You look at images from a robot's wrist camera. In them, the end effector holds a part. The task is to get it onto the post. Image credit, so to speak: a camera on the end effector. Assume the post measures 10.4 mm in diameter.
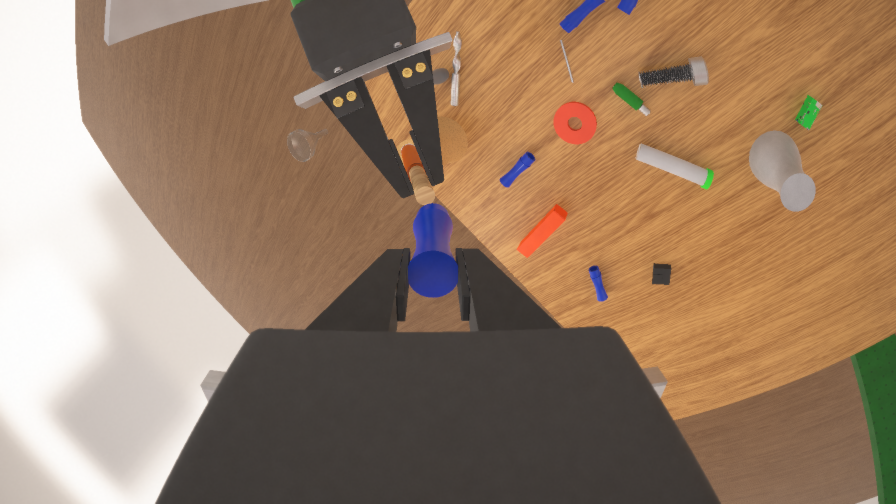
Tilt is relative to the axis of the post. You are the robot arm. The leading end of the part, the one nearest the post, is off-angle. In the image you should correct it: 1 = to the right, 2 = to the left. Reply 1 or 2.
2
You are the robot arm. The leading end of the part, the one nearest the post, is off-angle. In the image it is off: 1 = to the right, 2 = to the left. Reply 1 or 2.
1
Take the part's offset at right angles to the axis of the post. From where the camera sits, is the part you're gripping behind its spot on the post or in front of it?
Behind
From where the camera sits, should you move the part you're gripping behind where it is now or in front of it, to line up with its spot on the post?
In front
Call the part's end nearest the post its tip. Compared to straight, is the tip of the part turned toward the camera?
No
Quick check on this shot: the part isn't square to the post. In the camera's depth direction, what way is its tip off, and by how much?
Away from the camera, 3°
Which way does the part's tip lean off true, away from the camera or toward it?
Away
